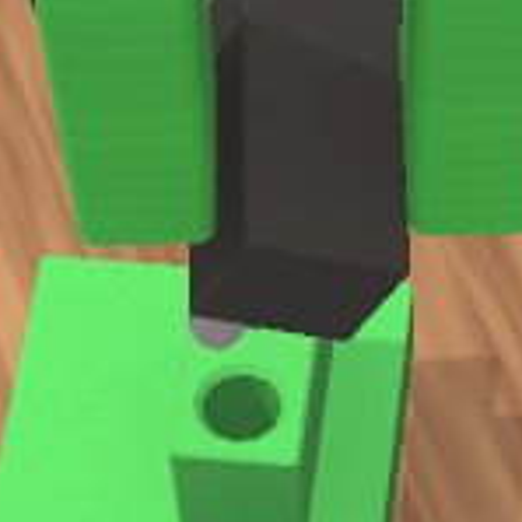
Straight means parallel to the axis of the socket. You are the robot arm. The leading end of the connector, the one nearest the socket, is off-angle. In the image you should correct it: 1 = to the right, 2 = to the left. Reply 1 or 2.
1

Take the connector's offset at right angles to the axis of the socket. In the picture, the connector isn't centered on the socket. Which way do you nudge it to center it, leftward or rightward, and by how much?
Rightward, 2 mm

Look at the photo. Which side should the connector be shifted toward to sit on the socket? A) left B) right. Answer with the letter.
B

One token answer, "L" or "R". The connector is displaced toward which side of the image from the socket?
L

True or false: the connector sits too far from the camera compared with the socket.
False

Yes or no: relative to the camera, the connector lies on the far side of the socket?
No

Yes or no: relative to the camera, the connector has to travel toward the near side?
No

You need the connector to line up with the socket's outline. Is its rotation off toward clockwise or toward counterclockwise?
It's off toward counterclockwise.

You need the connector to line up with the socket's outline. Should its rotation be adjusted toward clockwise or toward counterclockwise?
It should be adjusted toward clockwise.

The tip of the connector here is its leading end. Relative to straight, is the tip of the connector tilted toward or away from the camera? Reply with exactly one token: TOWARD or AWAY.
AWAY

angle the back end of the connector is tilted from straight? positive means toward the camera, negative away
+10.7°

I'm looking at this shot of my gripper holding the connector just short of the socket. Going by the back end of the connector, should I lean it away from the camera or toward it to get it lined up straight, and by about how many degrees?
Away from the camera, 10.7°
